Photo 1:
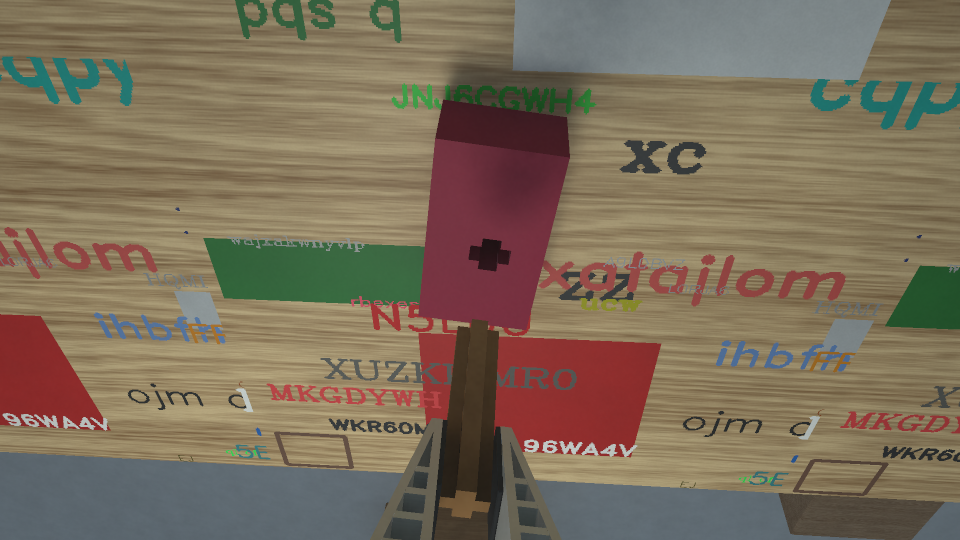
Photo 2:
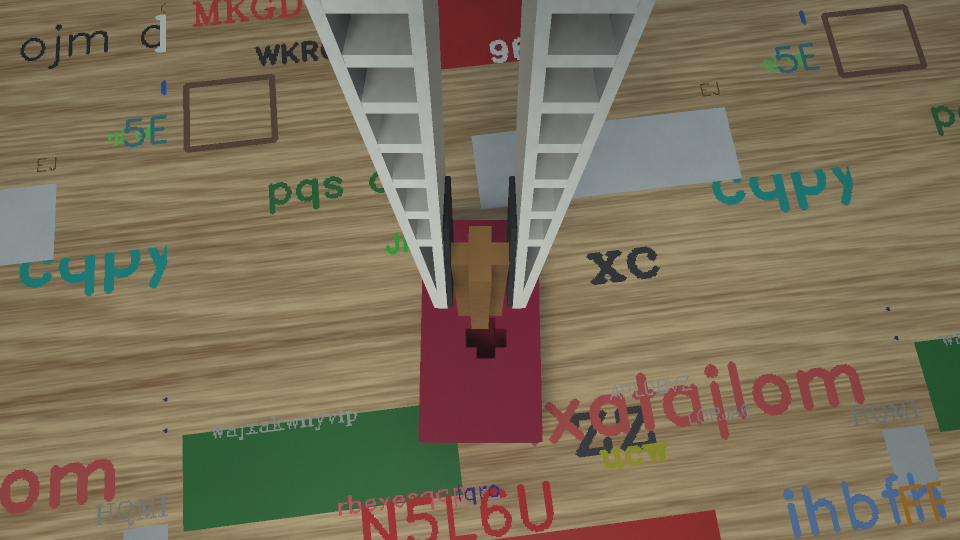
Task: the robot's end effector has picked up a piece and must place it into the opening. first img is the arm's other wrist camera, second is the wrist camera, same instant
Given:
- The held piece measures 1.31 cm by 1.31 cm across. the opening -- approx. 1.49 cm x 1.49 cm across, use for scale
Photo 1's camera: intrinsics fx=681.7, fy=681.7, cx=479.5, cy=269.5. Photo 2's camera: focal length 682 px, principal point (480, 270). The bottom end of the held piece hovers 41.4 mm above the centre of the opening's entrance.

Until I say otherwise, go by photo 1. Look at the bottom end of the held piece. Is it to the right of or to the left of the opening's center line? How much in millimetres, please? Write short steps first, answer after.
Leading end at (477, 334), opening at (489, 255)
Gap along the axis ≈ 41.4 mm
Pushed straight in, it lands at (484, 249)
Its miss has a component of 5.6 px to the left
Scale that way ≈ 2.75 px/mm
Offset = 5.6 / 2.75 = 2.0 mm
Final answer: 2.0 mm left
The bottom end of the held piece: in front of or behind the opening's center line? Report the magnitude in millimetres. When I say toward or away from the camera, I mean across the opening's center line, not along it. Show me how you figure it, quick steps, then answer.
Leading end at (477, 334), opening at (489, 255)
Gap along the axis ≈ 41.4 mm
Pushed straight in, it lands at (484, 249)
Its miss has a component of 5.0 px toward the viewer
Scale that way ≈ 2.09 px/mm
Offset = 5.0 / 2.09 = 2.4 mm
Final answer: 2.4 mm in front
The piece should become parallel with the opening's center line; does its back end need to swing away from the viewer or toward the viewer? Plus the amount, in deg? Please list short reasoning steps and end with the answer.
Leading end at (477, 334)
50 mm back along its center line: (466, 474)
If it were straight, that would be at (466, 474)
The difference has a component of 0.2 px away from the viewer
At about 2.06 px/mm, that's 0.2 / 2.06 = 0.1 mm
Its back end leans asin(0.1 / 50) = 0° that way
Final answer: 0°
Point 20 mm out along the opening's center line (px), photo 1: (486, 293)
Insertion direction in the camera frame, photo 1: [0.06, -0.67, 0.74]
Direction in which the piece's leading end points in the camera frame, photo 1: [0.06, -0.67, 0.74]
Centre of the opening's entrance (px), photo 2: (485, 337)
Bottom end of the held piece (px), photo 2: (479, 308)
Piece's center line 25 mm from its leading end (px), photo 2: (479, 288)
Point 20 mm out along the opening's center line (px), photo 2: (486, 327)
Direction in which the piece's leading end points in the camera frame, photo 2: [0.00, 0.26, 0.96]
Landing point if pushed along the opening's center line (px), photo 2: (479, 331)
